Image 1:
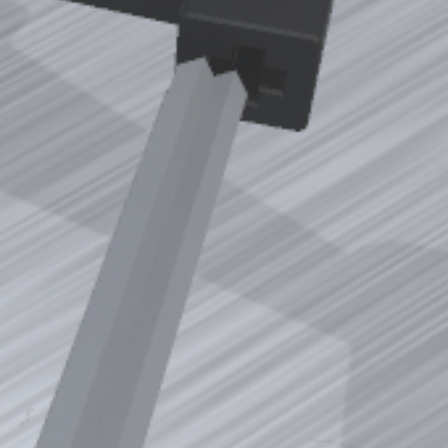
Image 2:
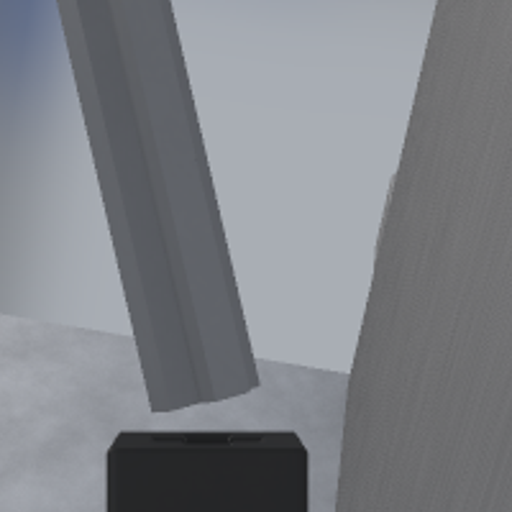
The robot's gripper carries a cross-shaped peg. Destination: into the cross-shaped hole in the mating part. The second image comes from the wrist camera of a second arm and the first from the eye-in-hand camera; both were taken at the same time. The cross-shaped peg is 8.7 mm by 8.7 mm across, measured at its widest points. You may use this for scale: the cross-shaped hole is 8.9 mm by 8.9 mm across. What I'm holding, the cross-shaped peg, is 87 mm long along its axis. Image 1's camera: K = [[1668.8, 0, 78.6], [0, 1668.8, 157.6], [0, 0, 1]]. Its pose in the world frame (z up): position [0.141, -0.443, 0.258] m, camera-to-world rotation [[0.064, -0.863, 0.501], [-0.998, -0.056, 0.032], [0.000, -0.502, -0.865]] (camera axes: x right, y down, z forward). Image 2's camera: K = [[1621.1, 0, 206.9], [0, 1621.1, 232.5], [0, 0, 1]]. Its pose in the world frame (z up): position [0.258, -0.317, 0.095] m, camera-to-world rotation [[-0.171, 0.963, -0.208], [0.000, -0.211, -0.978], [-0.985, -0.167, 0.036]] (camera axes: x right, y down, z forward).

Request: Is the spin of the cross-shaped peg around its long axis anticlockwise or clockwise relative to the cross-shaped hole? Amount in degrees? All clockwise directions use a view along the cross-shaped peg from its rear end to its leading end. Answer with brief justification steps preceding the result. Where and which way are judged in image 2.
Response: Across its leading end, its midline runs from (161, 412) to (250, 387)
Matched to the cross-shaped hole, that would run from (155, 411) to (257, 387)
So it's rolled about 31° anticlockwise
So: Anticlockwise, 31°

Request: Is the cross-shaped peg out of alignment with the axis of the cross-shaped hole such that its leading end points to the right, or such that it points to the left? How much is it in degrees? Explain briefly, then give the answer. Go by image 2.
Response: Leading end at (206, 399)
30 mm back along its center line: (124, 47)
If it were straight, that would be at (206, 38)
The difference has a component of 81.7 px to the left
At about 12.01 px/mm, that's 81.7 / 12.01 = 6.8 mm
Its rear end leans asin(6.8 / 30) = 13° that way, so its leading end points to the right
So: Right, 13°

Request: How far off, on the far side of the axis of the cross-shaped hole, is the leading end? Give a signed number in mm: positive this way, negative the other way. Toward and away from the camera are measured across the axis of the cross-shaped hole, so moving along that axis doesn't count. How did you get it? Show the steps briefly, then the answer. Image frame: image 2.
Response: Image 2: leading end at (206, 399), cross-shaped hole at (207, 439)
Image 1: leading end at (206, 92), cross-shaped hole at (243, 75)
Let g be the gap along the axis, d the offset away from image 2's camera, and s the offset to the right in image 2
s ≈ -0.1 mm
In image 2 it looks 3.2 mm out along the axis: 1.0 g + 0.09 d = 3.2
In image 1 it looks -3.7 mm across the axis (right is positive): 1.0 d + 0.08 s = -3.7
Solving: g = 3.5 mm, d = -3.7 mm
So: -3.7

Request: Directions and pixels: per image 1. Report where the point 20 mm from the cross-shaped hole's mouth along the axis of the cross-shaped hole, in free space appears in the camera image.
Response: (210, 208)

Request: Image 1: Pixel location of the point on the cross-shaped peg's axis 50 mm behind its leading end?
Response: (106, 394)

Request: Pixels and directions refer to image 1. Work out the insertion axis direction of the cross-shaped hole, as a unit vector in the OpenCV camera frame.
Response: [0.24, -0.74, 0.63]

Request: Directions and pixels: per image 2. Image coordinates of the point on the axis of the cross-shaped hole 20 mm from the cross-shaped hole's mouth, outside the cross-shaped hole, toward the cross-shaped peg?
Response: (207, 203)

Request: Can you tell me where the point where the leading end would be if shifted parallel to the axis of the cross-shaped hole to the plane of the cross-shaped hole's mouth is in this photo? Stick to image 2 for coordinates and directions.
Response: (206, 443)

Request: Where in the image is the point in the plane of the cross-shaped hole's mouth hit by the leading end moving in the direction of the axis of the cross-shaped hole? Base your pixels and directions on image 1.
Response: (212, 69)
